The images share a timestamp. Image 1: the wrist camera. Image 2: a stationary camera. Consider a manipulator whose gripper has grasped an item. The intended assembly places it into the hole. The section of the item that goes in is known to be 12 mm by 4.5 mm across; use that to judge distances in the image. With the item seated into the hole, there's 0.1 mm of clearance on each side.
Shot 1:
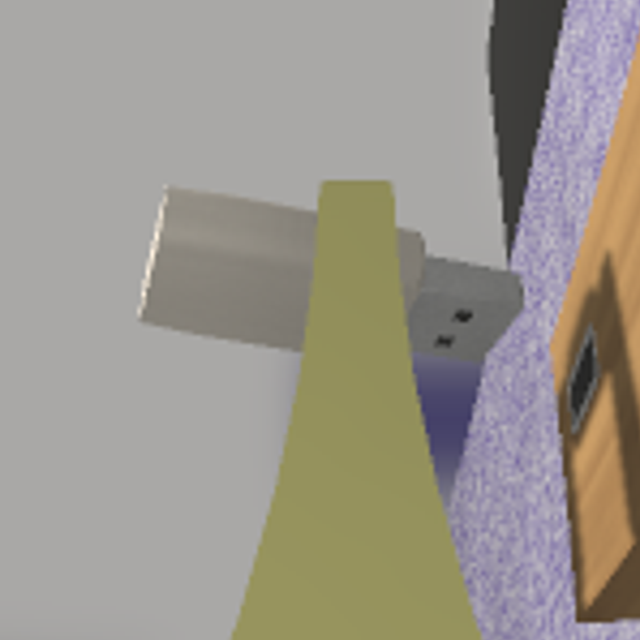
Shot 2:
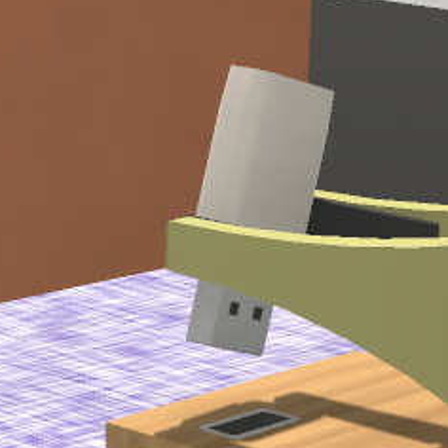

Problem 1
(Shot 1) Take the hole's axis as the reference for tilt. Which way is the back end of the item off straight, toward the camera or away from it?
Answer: Toward the camera, by 15°.
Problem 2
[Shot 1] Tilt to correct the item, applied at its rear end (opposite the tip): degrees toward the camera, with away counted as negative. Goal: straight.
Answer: -15°
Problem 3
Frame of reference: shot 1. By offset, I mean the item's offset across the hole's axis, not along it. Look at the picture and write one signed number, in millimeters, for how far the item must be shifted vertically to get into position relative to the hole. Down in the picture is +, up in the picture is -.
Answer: +6.7 mm
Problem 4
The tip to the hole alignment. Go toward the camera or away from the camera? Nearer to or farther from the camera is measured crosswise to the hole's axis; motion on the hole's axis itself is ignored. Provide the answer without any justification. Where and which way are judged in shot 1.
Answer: Toward
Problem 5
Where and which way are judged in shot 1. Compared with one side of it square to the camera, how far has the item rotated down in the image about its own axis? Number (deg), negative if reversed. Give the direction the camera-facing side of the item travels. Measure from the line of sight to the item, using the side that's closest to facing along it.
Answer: -35
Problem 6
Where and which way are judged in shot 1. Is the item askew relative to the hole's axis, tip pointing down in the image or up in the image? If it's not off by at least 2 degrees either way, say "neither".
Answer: Down
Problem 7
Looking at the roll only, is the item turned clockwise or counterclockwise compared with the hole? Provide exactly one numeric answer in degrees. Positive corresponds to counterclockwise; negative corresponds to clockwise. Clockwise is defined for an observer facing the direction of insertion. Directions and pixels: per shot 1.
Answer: 0
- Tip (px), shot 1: (501, 319)
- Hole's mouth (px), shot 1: (582, 381)
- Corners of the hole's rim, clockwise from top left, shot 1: (591, 332), (596, 372), (574, 426), (570, 389)
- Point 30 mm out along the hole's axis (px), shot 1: (304, 381)
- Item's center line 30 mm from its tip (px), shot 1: (229, 270)
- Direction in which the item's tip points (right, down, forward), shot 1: [0.96, 0.17, 0.24]
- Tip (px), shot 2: (224, 348)
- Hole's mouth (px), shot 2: (249, 423)
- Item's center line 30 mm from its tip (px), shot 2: (270, 135)
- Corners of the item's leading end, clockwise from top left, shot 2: (184, 340), (237, 350), (263, 356), (210, 346)
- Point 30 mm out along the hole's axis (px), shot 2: (256, 207)
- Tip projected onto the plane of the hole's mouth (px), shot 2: (222, 410)
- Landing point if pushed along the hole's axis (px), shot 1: (579, 320)
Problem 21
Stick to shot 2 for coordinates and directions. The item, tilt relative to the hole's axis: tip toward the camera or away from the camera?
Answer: Toward
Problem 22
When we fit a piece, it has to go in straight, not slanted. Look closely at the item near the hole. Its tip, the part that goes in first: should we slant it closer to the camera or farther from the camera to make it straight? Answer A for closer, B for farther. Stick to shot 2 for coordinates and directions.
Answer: B
